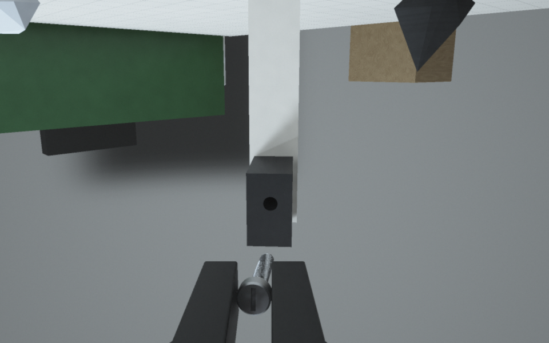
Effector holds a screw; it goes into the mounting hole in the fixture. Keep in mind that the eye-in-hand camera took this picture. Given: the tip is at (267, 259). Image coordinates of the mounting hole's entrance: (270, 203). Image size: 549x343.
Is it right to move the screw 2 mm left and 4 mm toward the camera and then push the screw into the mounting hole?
No. Swing the screw's tail end 4° right and 5° away from the camera, pivoting on its tip. Then make that move, and guide it straight in.
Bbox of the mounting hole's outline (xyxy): [263, 197, 277, 210]
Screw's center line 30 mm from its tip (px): (254, 296)
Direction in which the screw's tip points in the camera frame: [0.10, -0.13, 0.99]
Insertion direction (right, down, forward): [0.05, -0.23, 0.97]
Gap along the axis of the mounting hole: 48 mm
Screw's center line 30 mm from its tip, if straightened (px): (260, 306)
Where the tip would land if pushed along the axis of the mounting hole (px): (273, 213)
